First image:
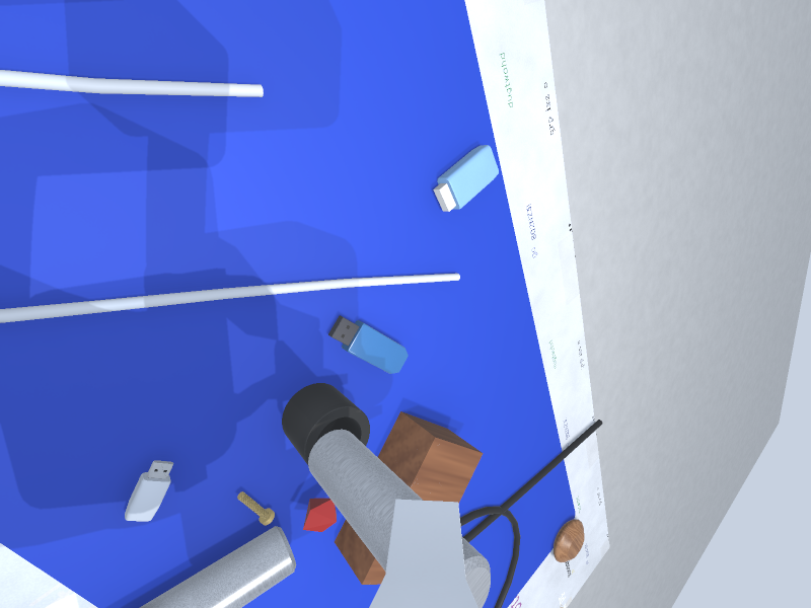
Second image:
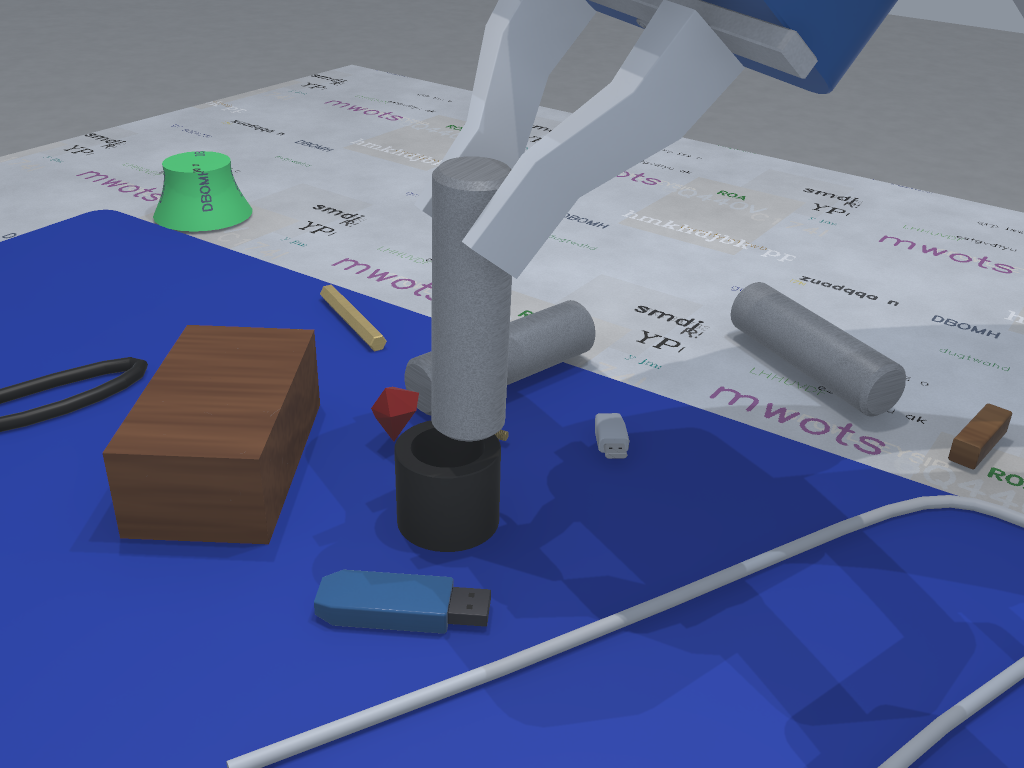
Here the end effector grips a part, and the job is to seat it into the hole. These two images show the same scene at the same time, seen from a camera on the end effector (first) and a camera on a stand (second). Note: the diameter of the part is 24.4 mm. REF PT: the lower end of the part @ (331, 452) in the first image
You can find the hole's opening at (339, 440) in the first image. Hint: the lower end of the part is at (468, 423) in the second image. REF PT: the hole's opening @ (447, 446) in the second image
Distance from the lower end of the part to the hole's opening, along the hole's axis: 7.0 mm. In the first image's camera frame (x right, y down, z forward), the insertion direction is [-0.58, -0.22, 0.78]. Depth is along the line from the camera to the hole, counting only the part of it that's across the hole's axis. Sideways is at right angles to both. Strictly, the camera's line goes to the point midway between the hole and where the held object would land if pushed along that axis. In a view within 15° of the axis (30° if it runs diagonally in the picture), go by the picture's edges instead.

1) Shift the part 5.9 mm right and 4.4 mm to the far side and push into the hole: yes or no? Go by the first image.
Yes. It's already straight, so go ahead.
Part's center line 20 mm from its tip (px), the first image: (352, 475)
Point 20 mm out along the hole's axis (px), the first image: (359, 462)
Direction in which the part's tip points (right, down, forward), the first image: [-0.58, -0.19, 0.79]
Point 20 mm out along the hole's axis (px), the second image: (447, 394)
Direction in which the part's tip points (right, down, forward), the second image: [-0.05, 0.85, 0.53]
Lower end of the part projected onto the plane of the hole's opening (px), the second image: (468, 441)
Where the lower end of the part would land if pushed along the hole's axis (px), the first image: (325, 445)
